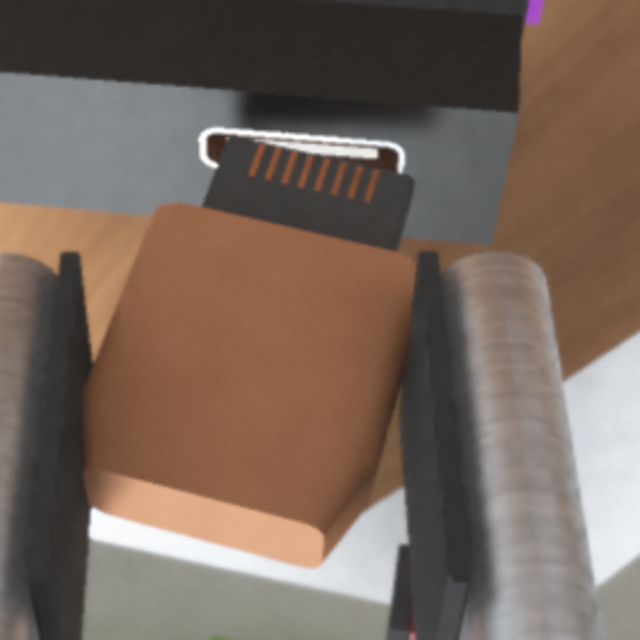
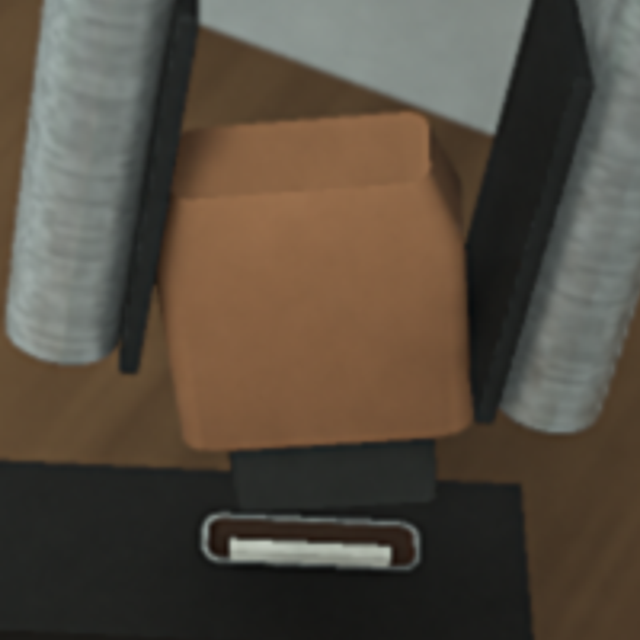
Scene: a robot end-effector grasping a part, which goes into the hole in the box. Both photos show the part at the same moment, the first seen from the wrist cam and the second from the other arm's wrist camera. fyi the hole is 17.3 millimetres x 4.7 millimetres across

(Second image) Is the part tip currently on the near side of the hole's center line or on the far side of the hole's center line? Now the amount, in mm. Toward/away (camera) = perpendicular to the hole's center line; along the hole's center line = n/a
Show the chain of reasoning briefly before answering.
The second image: tip at (336, 491), hole at (311, 542)
The first image: tip at (319, 167), hole at (301, 154)
Let g be the gap along the axis, d the offset away from the second image's camera, and s the offset to the right in the second image
s ≈ 1.6 mm
In the second image it looks 4.4 mm out along the axis: 0.68 g + 0.73 d = 4.4
In the first image it looks 0.9 mm out along the axis: 0.78 g - 0.62 d + 0.02 s = 0.9
Solving: g = 3.4 mm, d = 2.9 mm
=> 2.9 mm to the far side
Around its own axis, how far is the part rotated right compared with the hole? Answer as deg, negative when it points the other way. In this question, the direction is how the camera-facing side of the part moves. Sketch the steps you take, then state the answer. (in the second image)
Across its tip, its midline runs from (236, 497) to (437, 485)
Matched to the hole, that would run from (236, 498) to (437, 484)
So it's rolled about 1° left
=> -1
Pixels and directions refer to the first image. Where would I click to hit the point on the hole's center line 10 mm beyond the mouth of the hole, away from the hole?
(289, 246)
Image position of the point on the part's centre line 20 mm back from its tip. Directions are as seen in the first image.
(255, 359)
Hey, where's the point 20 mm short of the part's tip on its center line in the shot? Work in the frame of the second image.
(316, 308)
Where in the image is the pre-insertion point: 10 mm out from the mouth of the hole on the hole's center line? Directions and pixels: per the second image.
(321, 456)
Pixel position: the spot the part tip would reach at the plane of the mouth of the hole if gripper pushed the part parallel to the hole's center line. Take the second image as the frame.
(333, 519)
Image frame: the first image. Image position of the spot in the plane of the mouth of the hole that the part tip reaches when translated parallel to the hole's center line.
(323, 137)
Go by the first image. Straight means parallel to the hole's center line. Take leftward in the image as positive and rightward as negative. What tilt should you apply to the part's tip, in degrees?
9°
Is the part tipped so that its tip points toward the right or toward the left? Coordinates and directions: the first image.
Its tip points toward the right.
